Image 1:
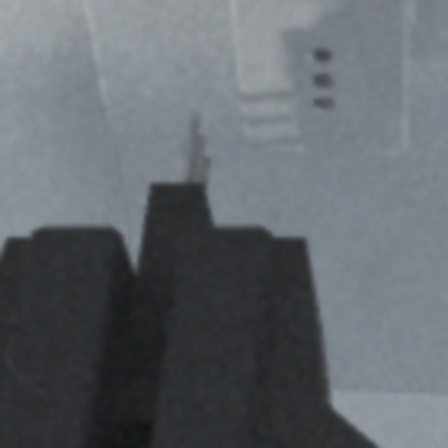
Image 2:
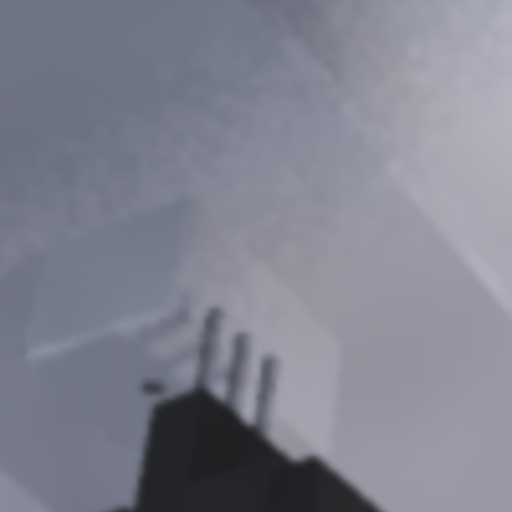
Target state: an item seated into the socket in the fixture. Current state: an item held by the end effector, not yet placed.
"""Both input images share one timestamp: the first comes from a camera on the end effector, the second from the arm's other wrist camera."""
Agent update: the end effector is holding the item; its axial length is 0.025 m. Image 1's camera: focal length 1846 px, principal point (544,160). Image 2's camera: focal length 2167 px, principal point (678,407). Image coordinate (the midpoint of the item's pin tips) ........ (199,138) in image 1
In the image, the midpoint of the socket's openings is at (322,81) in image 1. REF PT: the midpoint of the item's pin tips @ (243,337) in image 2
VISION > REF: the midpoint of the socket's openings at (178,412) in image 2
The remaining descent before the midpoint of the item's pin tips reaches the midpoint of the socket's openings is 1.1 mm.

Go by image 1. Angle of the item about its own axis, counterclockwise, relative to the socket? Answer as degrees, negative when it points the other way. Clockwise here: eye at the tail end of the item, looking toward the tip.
+4

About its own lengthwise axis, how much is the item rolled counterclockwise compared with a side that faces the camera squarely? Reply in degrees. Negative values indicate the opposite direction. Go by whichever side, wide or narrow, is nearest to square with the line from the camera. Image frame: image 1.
+13

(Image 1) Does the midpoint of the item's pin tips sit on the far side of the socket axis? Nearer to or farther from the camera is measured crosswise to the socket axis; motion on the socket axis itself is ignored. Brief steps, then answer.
Image 1: tip at (199,138), socket at (322,81)
Image 2: tip at (243,337), socket at (178,412)
Let g be the gap along the axis, d the offset away from image 1's camera, and s the offset to the right in image 1
s ≈ -7.8 mm
In image 1 it looks 4.7 mm out along the axis: 0.77 g + 0.63 d + 0.03 s = 4.7
In image 2 it looks -4.9 mm out along the axis: 0.81 g - 0.49 d + 0.33 s = -4.9
Solving: g = 1.1 mm, d = 6.5 mm
Final answer: yes
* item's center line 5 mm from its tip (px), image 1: (190,196)
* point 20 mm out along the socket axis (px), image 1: (299,334)
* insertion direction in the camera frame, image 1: [0.00, -0.80, 0.60]
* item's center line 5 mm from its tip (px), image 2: (233,406)
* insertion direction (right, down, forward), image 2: [0.00, -0.80, 0.60]
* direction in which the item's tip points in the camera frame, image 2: [0.00, -0.80, 0.60]
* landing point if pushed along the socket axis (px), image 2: (246,322)
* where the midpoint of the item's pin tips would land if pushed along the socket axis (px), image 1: (200,125)
